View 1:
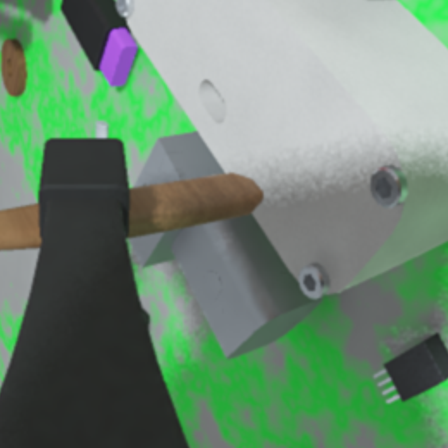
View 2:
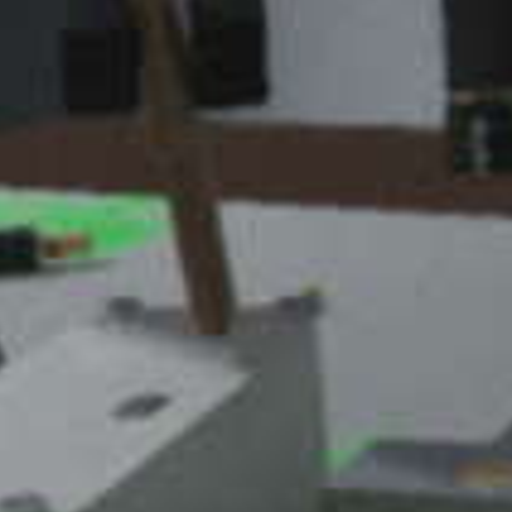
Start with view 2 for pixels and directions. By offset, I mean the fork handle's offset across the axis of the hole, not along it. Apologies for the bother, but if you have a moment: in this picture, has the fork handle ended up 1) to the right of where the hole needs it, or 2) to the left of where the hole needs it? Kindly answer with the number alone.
1
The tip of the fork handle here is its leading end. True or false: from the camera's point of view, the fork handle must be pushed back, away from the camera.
False
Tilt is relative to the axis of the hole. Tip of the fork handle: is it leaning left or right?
Right.
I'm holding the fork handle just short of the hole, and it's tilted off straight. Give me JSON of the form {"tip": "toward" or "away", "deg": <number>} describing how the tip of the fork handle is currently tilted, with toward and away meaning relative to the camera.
{"tip": "toward", "deg": 3}
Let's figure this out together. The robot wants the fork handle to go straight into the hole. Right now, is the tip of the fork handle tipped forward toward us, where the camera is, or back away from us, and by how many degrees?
Forward toward us, 3 degrees.
